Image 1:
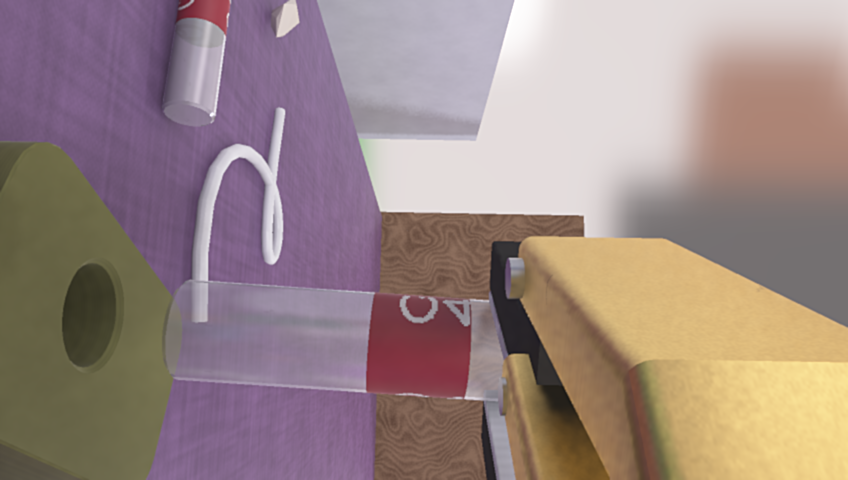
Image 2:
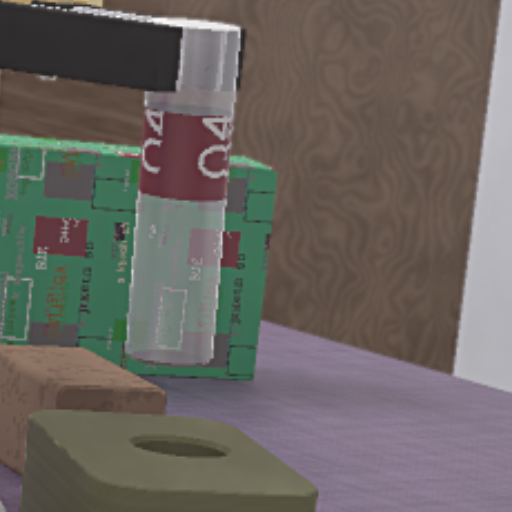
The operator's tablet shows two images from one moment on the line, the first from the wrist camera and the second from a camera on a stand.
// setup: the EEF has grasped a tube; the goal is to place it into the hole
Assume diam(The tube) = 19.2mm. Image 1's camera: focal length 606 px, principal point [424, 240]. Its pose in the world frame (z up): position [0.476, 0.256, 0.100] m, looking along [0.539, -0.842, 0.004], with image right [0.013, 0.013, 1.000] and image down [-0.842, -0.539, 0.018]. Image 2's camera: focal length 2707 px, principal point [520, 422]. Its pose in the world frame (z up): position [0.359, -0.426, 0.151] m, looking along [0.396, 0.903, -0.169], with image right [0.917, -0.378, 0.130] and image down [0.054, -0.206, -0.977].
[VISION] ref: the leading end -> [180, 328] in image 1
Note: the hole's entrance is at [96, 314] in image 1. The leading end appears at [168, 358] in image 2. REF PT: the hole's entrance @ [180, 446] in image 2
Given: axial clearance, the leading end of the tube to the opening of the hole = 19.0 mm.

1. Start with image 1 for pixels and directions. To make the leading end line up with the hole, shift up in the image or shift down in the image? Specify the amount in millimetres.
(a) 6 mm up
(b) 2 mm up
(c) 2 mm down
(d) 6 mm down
b
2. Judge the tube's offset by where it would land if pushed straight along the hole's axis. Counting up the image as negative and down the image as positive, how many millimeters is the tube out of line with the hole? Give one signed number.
+2 mm
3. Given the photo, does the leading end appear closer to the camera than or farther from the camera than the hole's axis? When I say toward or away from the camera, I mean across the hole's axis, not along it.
Closer
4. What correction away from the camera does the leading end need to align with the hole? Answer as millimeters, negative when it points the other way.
5
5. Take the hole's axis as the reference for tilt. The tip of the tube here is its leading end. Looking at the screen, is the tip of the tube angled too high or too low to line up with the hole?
Too high
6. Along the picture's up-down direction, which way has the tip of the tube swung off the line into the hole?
Upward
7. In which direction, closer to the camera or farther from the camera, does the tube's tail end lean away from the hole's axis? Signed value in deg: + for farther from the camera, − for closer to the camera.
1
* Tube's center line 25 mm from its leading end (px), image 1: [309, 337]
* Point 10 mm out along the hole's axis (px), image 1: [145, 315]
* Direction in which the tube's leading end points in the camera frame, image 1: [-1.00, -0.07, -0.02]
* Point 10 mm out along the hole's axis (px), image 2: [185, 402]
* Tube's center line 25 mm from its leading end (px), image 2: [177, 247]
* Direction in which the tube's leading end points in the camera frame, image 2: [-0.11, 0.97, 0.22]
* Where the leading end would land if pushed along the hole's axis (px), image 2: [159, 442]
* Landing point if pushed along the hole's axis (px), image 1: [82, 327]
